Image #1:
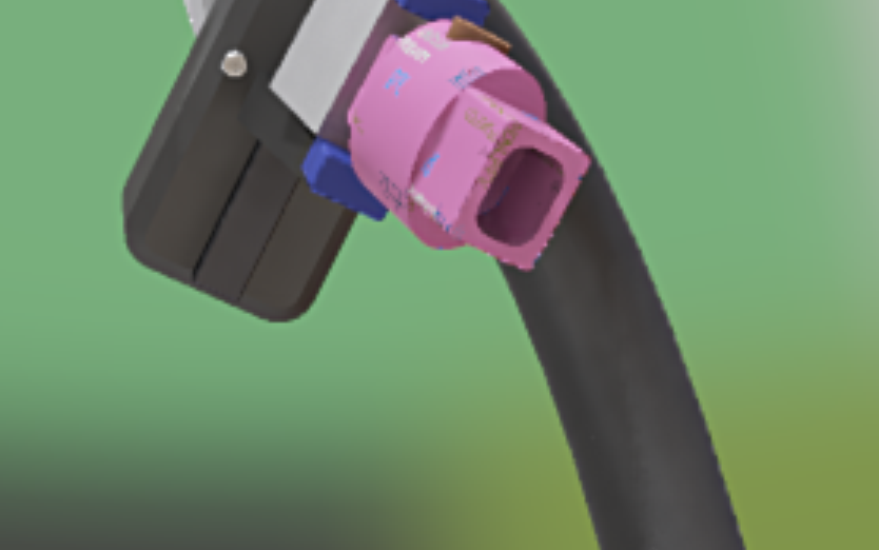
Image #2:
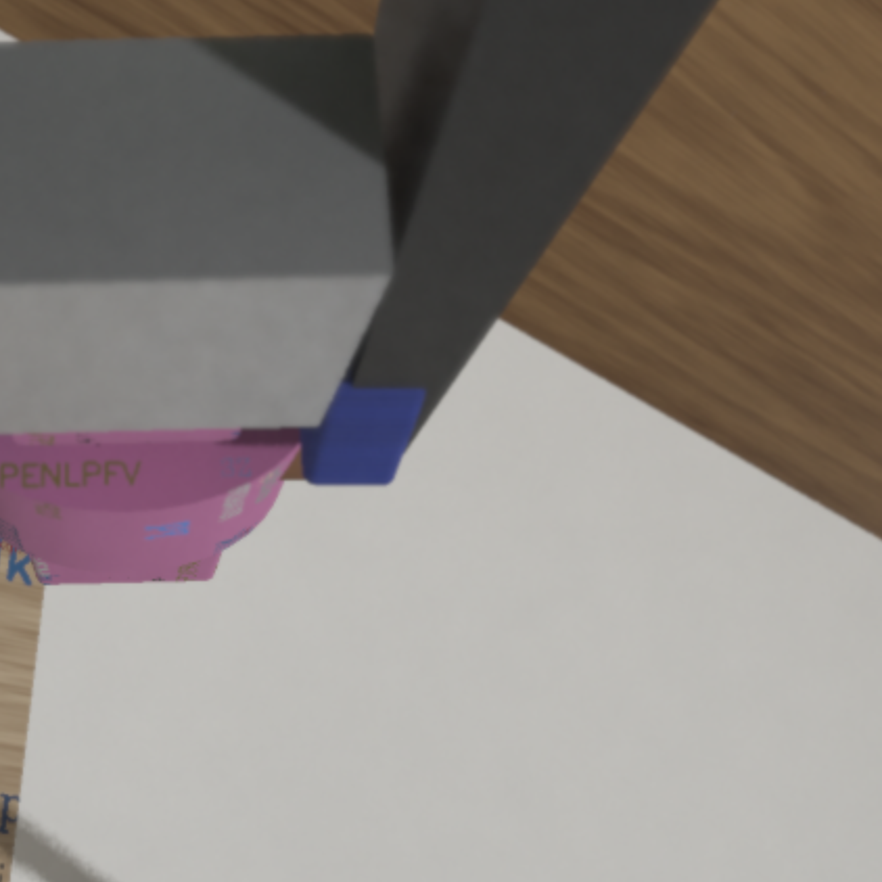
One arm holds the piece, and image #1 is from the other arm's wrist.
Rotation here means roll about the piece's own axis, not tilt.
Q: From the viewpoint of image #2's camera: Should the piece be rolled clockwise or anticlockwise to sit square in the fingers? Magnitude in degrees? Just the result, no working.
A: Clockwise, 2 deg
